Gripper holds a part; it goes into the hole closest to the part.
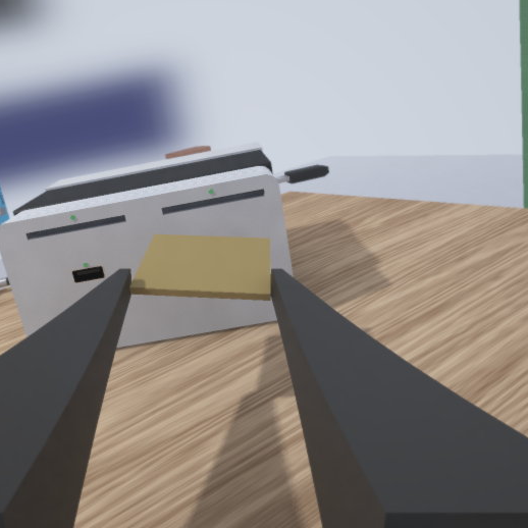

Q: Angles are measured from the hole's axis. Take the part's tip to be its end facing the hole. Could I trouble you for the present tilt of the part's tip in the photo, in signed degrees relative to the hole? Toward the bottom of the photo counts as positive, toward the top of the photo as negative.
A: -9°
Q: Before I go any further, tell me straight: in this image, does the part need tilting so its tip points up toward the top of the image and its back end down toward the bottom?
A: No
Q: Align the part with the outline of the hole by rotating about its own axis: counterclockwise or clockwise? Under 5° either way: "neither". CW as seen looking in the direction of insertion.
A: Counterclockwise
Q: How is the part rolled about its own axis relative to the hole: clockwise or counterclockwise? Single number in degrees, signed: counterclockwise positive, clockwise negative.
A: -11
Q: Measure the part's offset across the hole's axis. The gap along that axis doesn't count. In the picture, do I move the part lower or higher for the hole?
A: Move it higher in the picture.
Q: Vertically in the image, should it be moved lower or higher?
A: Higher
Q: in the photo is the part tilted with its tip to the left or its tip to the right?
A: right
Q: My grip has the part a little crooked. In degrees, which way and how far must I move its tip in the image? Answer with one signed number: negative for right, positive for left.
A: 5°
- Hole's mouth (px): x=213, y=202
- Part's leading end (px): x=211, y=238
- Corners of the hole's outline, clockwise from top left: x=161, y=207, x=263, y=188, x=265, y=195, x=162, y=215
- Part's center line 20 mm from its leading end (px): x=205, y=265
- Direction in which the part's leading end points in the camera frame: [0.11, -0.43, 0.90]
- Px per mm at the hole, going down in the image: 2.5
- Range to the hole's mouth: 20.9 cm
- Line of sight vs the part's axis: 25°
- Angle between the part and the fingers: 8°
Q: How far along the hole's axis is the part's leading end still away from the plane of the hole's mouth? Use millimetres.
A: Unclear when looking along the axis: probably 12 to 34 mm. A side view would help.
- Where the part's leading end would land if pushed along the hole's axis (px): x=211, y=221
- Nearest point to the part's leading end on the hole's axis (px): x=213, y=217
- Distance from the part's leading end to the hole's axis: 7.7 mm
